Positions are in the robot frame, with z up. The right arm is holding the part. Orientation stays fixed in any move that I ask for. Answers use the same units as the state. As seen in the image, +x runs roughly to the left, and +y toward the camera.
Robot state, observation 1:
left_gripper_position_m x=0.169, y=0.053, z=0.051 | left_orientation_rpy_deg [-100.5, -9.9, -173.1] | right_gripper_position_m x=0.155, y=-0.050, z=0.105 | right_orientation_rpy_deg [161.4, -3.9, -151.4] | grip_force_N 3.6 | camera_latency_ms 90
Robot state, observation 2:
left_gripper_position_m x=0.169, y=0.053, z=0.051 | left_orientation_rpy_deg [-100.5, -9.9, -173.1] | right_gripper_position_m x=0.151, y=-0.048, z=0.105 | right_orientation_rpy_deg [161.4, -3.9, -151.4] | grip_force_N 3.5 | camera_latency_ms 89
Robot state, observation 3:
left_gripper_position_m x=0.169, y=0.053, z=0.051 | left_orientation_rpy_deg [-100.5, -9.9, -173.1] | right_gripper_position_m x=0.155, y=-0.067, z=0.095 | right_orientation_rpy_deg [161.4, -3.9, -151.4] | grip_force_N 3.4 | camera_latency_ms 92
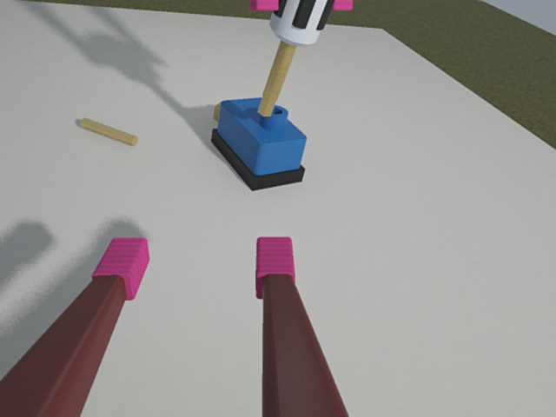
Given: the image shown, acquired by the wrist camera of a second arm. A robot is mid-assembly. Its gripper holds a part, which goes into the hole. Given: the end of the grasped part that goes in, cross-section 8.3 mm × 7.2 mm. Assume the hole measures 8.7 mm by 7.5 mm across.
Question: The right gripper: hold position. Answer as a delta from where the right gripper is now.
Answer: x=0.000, y=0.000, z=0.000
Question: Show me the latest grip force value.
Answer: 3.4 N
